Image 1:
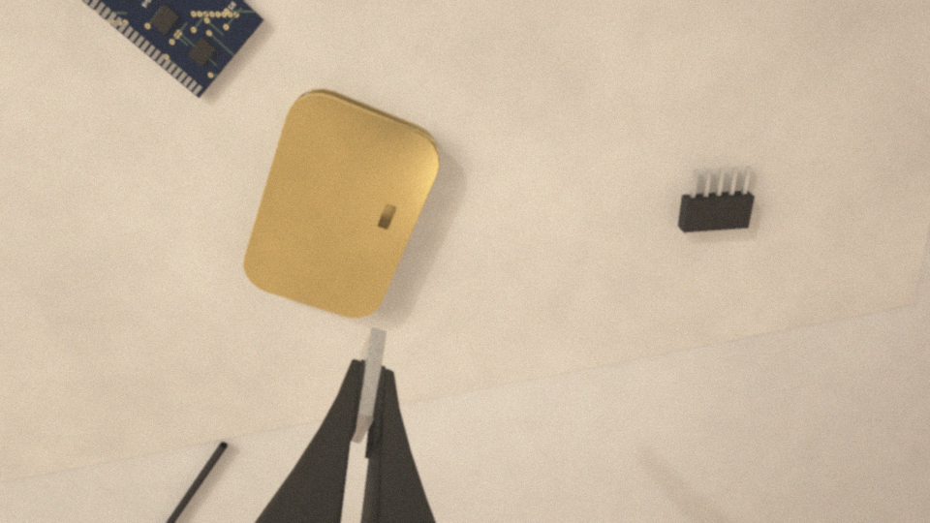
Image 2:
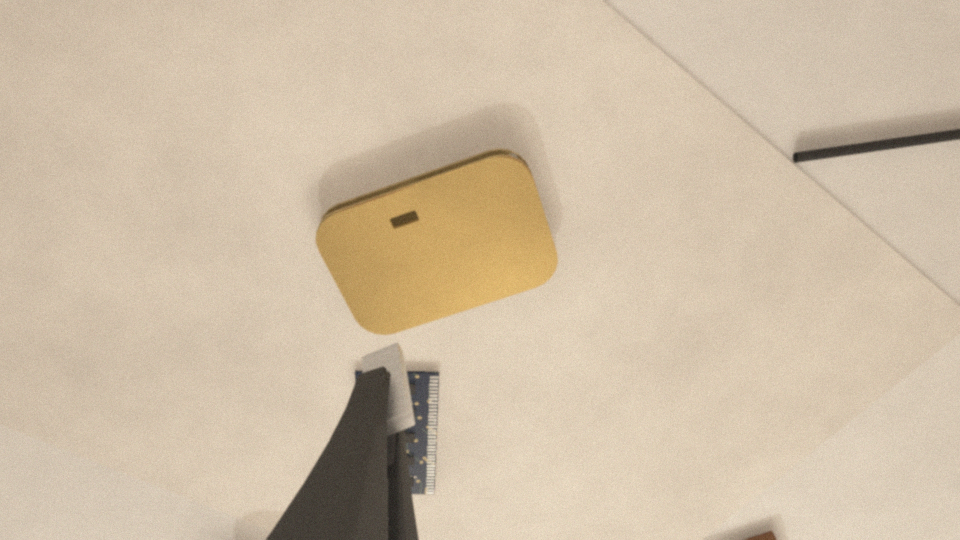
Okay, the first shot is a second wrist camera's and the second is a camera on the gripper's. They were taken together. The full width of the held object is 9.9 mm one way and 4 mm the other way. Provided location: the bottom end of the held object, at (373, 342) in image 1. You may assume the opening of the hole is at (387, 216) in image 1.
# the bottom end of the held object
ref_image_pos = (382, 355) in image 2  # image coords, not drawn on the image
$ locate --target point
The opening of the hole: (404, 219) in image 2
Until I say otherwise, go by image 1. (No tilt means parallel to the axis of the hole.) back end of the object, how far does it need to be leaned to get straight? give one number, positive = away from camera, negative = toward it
-8.0°
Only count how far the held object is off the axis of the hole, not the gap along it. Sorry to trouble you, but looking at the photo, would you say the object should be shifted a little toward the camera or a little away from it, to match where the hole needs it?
away
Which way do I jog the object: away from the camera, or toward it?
away
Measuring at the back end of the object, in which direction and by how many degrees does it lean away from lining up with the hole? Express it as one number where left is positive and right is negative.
+2.1°
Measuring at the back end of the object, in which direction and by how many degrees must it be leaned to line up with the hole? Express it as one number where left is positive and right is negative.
-2.1°
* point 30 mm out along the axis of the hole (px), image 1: (382, 253)
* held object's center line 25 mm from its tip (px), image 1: (359, 420)
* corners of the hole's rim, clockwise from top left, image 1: (386, 202), (397, 207), (387, 230), (376, 226)
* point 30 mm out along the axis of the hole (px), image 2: (400, 257)
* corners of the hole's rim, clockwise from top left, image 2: (388, 218), (415, 209), (419, 220), (393, 229)
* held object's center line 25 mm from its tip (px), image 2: (389, 419)
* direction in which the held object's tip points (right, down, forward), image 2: [-0.19, -0.44, 0.88]
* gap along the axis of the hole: 82 mm
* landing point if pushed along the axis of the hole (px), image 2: (399, 221)
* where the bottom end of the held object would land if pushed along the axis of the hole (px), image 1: (389, 212)
